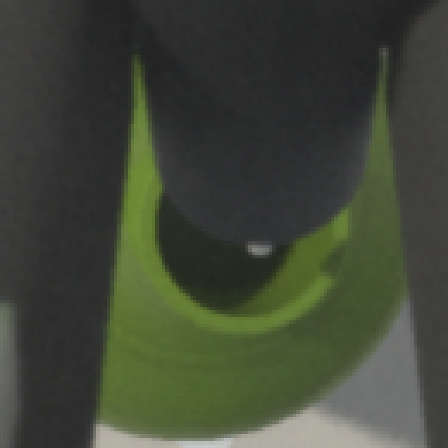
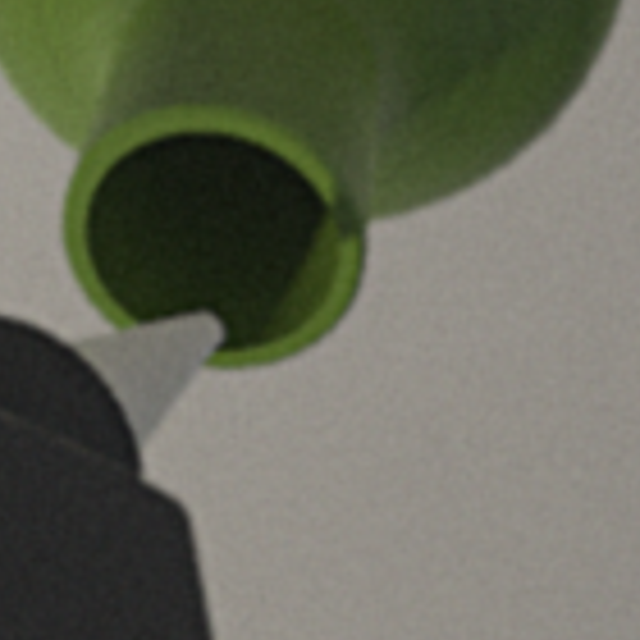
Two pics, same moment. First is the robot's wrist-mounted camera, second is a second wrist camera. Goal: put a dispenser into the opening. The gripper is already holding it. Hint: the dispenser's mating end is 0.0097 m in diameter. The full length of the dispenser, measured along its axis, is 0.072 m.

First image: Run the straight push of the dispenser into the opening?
Not yet. Tilt the dispenser's rear end 6 degrees right and 21 degrees down in the image, pivoting on its tip. Then push it straight in.
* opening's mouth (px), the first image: (245, 224)
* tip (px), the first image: (260, 243)
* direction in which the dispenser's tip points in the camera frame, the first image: [0.00, 0.48, 0.88]
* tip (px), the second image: (206, 329)
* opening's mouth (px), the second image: (209, 242)
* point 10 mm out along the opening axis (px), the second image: (192, 325)
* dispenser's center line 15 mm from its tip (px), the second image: (89, 405)
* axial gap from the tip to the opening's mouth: 9.5 mm
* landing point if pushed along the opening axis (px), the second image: (221, 251)
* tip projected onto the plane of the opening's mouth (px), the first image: (247, 234)
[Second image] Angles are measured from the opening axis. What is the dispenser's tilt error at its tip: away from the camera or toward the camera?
The tip is off by 9° away from the camera.
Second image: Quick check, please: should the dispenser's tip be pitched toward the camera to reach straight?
Yes
